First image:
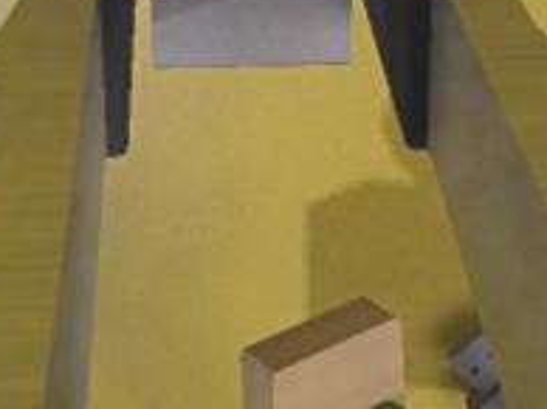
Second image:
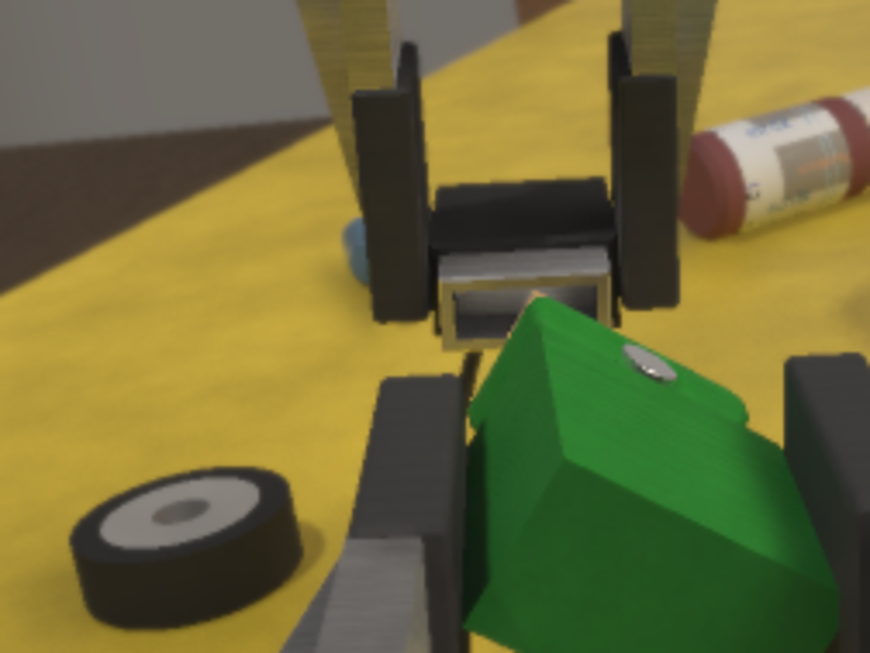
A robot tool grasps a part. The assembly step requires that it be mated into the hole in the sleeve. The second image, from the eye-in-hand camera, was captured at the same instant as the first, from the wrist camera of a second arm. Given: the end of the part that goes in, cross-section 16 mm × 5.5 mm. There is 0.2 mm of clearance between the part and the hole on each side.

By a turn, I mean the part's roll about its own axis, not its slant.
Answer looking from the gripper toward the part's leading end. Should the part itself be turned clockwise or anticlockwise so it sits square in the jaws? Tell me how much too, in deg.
anticlockwise, 31.9°
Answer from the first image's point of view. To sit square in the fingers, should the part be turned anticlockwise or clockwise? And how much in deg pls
clockwise, 31.9°
